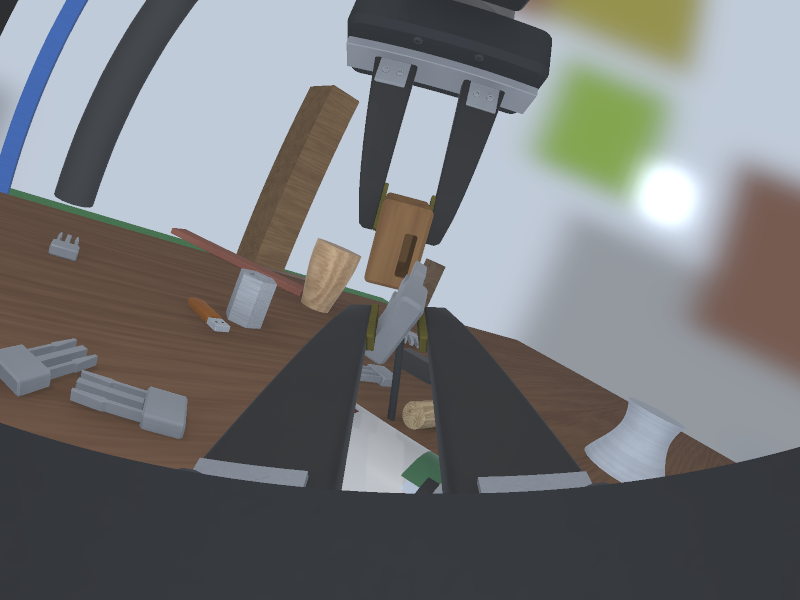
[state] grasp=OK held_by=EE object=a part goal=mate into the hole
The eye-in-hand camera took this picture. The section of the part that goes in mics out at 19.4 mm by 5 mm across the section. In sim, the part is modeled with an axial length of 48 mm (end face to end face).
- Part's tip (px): (409, 281)
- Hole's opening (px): (405, 256)
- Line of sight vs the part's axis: 19°
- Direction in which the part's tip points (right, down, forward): [0.13, -0.36, 0.93]
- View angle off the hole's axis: 13°
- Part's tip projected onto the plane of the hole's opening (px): (408, 266)
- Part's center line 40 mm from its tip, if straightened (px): (411, 319)

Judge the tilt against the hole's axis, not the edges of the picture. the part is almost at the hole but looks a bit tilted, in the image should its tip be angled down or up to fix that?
its tip should be angled down.

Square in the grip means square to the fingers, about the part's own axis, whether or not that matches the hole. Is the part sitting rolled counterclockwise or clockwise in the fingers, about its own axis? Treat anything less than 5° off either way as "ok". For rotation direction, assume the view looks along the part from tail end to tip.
Clockwise

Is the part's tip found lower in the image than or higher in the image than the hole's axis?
Lower

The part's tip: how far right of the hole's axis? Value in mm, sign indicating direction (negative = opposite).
+1.3

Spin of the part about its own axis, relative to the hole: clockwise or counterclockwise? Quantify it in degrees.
Clockwise, 19°

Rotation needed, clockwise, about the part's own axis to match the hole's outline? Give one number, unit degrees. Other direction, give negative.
-19
